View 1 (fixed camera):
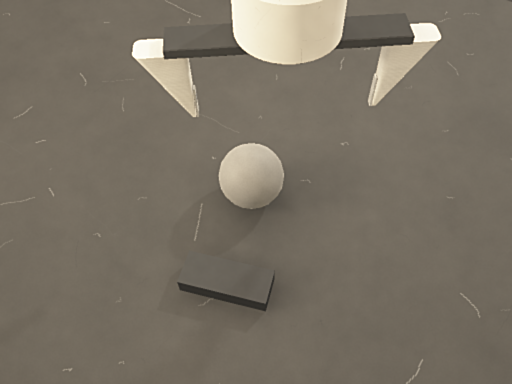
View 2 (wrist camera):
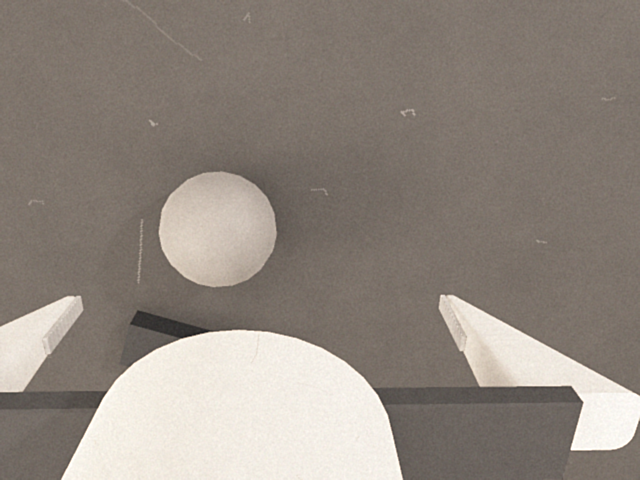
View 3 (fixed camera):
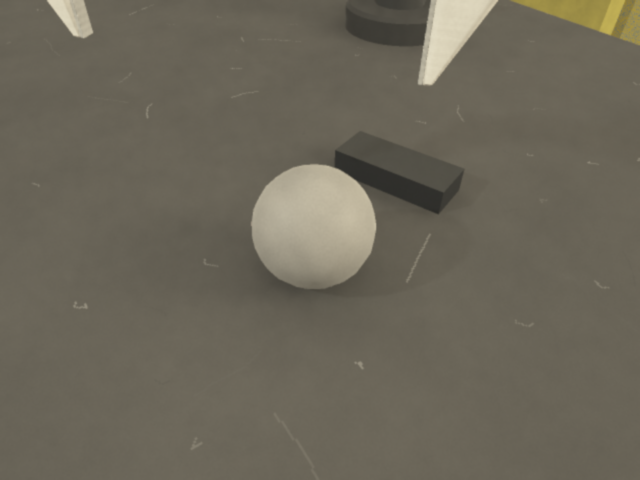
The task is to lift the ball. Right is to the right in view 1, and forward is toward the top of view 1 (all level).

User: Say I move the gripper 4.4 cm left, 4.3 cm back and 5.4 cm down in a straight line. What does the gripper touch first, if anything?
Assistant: Nothing
